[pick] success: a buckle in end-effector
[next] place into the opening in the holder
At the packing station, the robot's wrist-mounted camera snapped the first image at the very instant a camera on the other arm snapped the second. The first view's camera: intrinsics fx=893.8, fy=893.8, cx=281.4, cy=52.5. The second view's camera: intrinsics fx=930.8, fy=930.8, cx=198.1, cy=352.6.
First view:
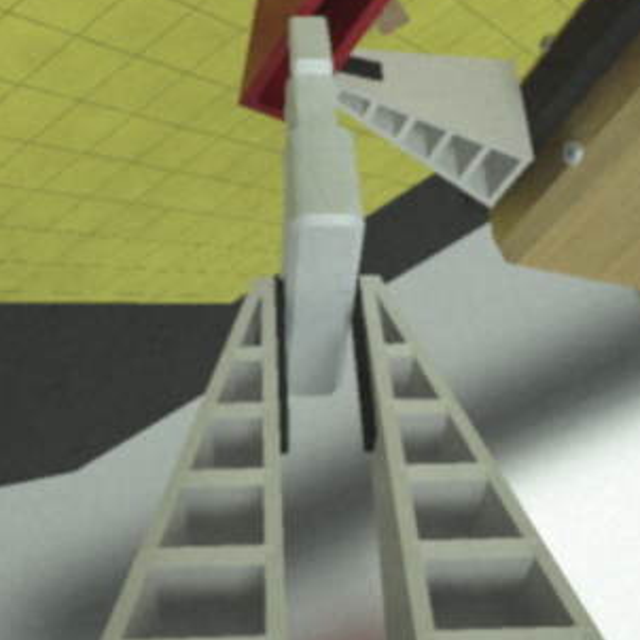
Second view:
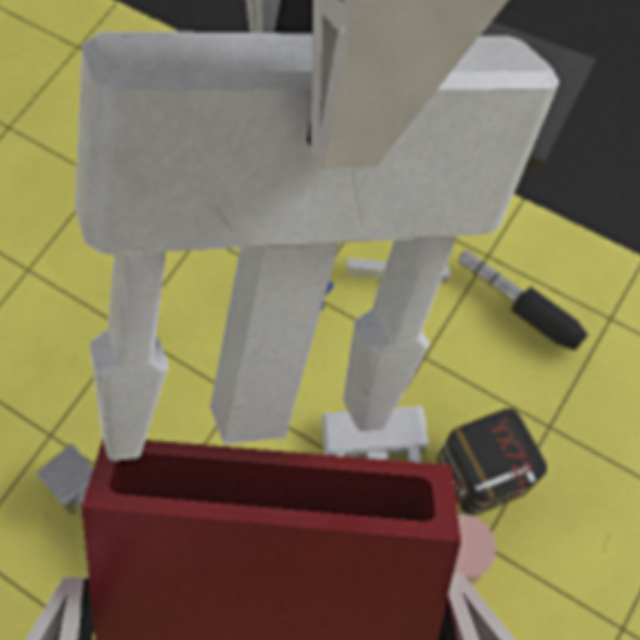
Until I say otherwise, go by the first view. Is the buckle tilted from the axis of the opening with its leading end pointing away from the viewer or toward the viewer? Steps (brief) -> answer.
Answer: If it were straight, the buckle would be seen about 48° from end-on
It's seen about 42° from end-on
Its tail end leans 48 - 42 = 6° toward the viewer, so its leading end points away from the viewer
Answer: Away
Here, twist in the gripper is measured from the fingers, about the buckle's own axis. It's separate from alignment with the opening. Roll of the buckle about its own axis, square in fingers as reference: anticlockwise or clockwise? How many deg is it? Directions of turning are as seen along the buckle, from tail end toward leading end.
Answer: 1° clockwise
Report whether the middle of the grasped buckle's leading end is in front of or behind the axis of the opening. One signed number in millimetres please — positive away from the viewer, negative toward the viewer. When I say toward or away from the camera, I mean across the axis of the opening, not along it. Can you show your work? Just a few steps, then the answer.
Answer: The first view: leading end at (302, 93), opening at (315, 45)
The second view: leading end at (246, 425), opening at (270, 485)
Let g be the gap along the axis, d the offset away from the first view's camera, and s the offset to the right in the first view
s ≈ -1.3 mm
In the first view it looks 8.2 mm out along the axis: 0.7 g + 0.71 d = 8.2
In the second view it looks 6.4 mm out along the axis: 0.71 g - 0.24 d - 0.66 s = 6.4
Solving: g = 8.8 mm, d = 2.9 mm
Answer: +2.9
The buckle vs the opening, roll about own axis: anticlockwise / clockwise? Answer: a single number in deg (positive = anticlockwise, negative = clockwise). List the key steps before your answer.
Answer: Across its leading end, its midline runs from (285, 93) to (319, 93)
Matched to the opening, that would run from (287, 88) to (318, 98)
So it's rolled about 22° anticlockwise
Answer: +22
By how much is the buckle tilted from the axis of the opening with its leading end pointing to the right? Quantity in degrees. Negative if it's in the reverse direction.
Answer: -7
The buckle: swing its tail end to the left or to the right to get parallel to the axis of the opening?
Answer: Left
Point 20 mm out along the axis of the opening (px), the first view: (306, 135)
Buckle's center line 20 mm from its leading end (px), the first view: (309, 183)
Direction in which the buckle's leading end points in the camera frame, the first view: [-0.03, -0.64, 0.77]
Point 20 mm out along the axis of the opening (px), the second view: (279, 346)
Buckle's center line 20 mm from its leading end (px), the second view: (279, 283)
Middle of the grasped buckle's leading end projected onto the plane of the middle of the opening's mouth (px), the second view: (244, 481)
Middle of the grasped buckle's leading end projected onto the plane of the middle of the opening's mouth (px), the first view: (307, 56)
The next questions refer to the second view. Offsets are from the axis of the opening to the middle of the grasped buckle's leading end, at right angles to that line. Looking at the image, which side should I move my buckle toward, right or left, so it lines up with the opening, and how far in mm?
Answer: Right, 3.1 mm
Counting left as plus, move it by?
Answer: -3.1 mm
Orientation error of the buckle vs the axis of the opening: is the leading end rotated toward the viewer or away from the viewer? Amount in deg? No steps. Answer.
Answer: 5° away
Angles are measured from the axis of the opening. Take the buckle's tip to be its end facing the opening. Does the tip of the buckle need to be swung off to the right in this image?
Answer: Yes.
